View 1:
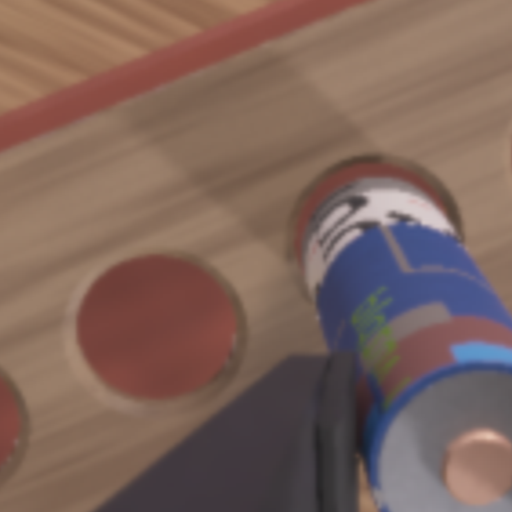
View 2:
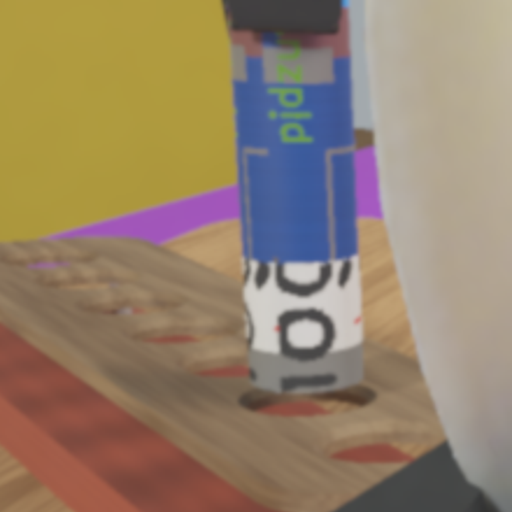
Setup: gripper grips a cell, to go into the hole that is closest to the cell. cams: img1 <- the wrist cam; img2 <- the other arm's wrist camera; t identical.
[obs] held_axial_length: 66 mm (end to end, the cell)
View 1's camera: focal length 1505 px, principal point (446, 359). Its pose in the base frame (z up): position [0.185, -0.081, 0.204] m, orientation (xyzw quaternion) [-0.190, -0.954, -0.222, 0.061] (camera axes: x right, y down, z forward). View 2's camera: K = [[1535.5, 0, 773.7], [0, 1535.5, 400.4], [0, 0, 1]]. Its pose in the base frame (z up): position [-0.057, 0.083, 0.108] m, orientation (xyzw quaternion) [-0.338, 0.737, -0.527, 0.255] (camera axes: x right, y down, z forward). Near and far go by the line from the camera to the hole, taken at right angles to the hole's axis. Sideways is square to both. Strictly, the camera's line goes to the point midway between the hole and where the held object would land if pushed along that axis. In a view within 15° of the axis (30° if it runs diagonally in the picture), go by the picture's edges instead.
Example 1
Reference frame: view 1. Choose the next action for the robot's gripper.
It's lined up and straight, so push it straight in.
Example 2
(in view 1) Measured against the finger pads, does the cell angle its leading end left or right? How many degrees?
11° left
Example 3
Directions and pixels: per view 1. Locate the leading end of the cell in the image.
(375, 249)
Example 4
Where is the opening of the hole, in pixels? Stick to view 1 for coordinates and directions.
(375, 243)
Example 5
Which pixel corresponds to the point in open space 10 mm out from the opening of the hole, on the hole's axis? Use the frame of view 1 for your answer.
(386, 265)
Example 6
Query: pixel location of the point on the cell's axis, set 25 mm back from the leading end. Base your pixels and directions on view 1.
(406, 313)
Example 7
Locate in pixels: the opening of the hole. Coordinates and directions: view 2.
(308, 397)
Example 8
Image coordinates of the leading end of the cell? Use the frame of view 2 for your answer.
(307, 380)
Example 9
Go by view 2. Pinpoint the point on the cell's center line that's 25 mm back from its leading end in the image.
(300, 232)
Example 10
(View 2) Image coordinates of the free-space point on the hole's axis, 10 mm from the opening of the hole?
(305, 339)
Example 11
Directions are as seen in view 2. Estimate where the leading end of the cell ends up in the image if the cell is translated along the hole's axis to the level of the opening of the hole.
(308, 397)
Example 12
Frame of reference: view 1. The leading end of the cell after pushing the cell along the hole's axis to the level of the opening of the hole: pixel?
(372, 243)
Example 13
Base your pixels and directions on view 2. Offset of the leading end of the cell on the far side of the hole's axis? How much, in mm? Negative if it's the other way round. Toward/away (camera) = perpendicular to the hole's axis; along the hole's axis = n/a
0.3
